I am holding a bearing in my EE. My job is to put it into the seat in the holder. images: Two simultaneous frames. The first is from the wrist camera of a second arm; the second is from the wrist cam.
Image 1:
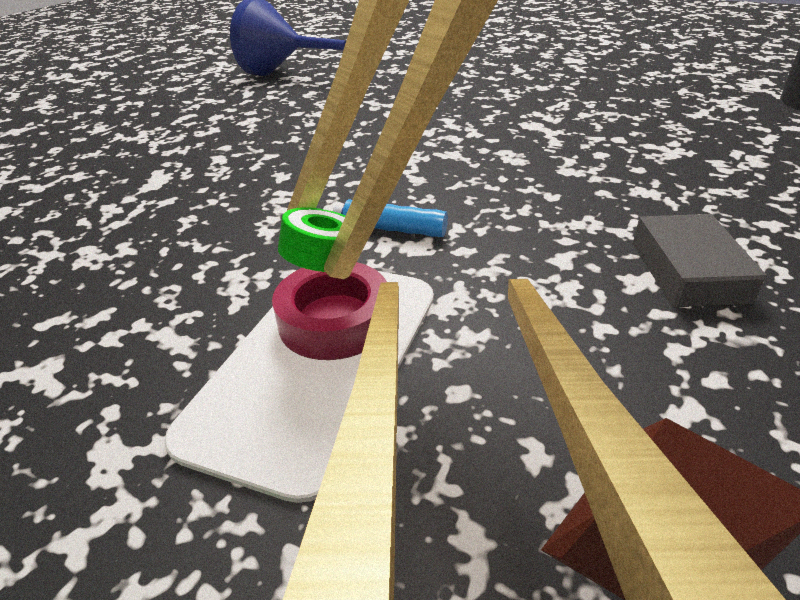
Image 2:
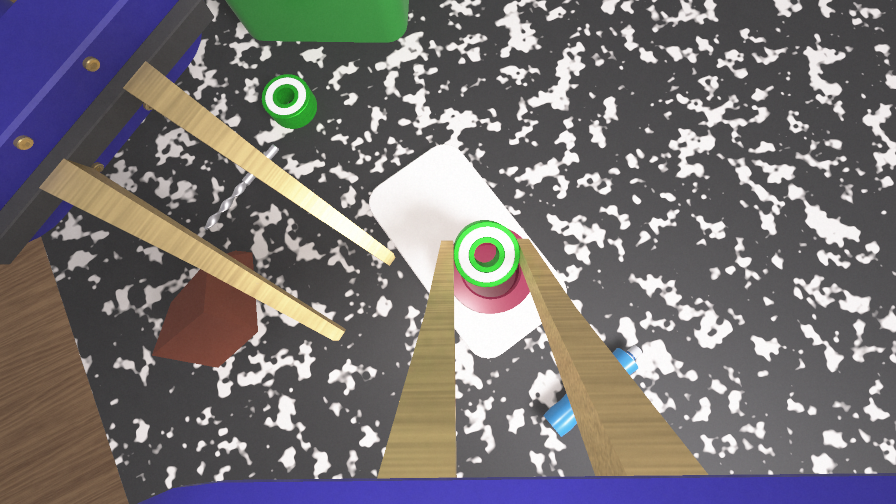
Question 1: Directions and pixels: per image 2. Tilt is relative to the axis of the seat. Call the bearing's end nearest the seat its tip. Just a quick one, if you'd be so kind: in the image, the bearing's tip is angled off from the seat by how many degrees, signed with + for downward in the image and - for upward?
-18.3°
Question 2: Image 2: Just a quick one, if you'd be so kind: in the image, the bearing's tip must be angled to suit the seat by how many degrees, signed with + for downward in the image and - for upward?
+18.3°
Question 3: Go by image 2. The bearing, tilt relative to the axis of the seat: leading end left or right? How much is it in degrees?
Left, 0.6 deg
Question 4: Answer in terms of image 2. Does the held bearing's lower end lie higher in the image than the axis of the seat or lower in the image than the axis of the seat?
Higher
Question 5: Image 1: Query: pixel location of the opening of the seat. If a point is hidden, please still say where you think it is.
(330, 293)
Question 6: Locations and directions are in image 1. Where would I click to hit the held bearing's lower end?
(317, 254)
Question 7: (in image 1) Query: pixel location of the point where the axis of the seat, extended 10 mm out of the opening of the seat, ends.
(327, 271)
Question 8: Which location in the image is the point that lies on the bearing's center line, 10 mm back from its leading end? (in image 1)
(322, 227)
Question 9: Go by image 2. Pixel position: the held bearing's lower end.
(484, 250)
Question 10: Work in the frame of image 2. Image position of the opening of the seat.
(490, 268)
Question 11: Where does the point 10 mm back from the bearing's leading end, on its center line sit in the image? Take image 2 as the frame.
(486, 254)
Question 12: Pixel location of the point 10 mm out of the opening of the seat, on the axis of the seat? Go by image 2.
(492, 265)
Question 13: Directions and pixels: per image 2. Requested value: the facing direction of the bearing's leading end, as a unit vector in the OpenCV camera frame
[0.02, -0.15, 0.99]
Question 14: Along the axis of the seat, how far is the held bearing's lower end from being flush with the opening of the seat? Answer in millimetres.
22.1 mm
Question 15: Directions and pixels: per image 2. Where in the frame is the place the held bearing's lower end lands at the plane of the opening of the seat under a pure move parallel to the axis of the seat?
(481, 258)
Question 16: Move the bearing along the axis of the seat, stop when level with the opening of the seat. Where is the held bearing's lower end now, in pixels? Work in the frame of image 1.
(325, 303)
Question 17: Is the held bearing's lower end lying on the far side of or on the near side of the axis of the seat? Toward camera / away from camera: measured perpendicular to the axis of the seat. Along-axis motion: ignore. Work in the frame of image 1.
Near side
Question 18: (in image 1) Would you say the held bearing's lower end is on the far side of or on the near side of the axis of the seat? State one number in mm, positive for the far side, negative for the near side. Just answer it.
-6.2
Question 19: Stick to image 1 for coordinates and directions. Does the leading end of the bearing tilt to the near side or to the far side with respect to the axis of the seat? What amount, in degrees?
Near side, 7.9 deg
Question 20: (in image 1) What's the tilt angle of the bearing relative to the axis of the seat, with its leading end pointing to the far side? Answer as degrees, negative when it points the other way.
-7.9
